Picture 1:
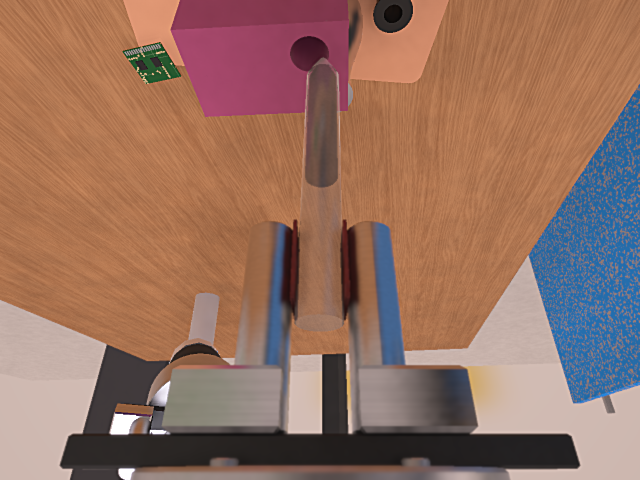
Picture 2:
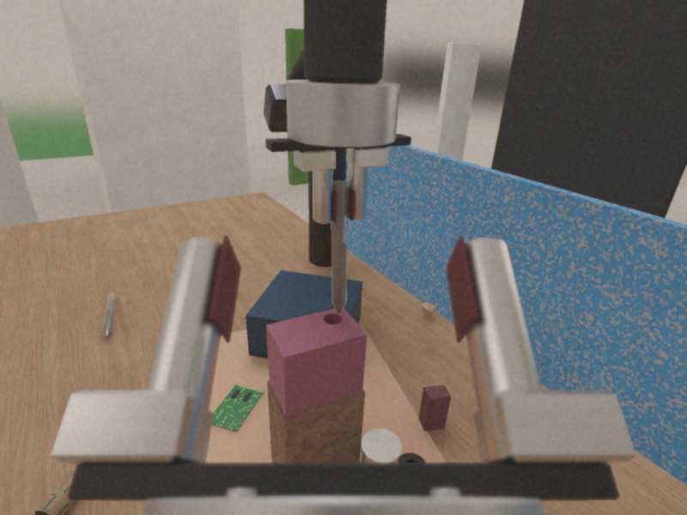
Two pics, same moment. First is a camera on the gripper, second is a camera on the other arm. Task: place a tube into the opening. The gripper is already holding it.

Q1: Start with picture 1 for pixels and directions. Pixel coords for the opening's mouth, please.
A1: (309, 54)

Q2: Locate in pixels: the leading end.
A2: (323, 61)

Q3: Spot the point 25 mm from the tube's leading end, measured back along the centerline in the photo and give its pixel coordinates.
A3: (322, 103)

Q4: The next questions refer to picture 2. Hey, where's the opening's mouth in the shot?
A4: (332, 318)

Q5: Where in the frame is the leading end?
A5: (339, 313)

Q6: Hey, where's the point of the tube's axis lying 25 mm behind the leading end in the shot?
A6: (339, 285)

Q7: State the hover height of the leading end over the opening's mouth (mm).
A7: 4.2

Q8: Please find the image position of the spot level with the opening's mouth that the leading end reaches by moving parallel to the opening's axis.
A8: (338, 317)

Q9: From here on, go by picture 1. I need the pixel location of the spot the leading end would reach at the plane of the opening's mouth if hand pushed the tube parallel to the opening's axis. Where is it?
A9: (323, 54)

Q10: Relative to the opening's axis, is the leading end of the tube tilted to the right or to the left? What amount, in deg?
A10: 1° right

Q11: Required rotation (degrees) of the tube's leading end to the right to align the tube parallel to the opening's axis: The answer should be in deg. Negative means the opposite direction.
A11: -1

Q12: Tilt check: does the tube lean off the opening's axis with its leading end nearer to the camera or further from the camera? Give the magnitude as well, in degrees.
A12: 2° further

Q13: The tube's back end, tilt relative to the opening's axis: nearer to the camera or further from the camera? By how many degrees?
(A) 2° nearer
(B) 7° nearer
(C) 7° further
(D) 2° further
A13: A

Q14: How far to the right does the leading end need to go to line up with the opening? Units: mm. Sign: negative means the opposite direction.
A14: -5.3

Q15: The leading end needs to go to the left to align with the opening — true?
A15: yes
